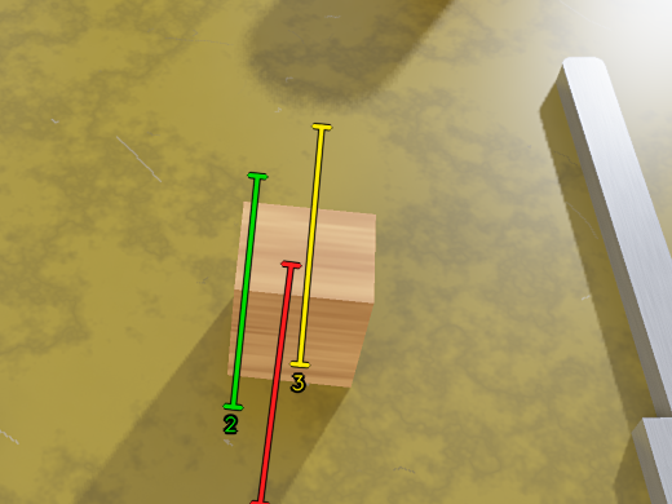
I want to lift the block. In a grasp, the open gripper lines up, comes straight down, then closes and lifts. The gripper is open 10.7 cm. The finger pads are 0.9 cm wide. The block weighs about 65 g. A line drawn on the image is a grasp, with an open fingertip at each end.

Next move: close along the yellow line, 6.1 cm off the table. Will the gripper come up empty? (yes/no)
yes
